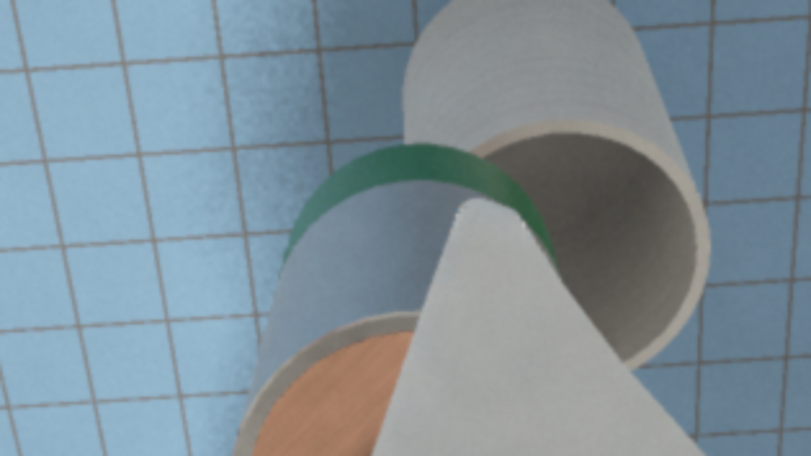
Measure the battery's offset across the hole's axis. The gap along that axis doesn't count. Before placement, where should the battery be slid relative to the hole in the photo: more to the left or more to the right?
It should be slid more to the right.
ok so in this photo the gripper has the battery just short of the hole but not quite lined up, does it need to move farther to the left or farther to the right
farther to the right
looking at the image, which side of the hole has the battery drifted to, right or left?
left
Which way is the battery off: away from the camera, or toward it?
toward
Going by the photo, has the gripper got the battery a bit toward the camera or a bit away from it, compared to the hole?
A bit toward the camera, 5.7 mm.
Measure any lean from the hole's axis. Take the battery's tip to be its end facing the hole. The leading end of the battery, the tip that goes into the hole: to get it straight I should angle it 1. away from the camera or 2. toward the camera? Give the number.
2
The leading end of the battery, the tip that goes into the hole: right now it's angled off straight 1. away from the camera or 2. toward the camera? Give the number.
1
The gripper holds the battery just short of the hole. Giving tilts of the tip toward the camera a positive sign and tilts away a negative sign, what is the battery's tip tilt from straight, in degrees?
-10°
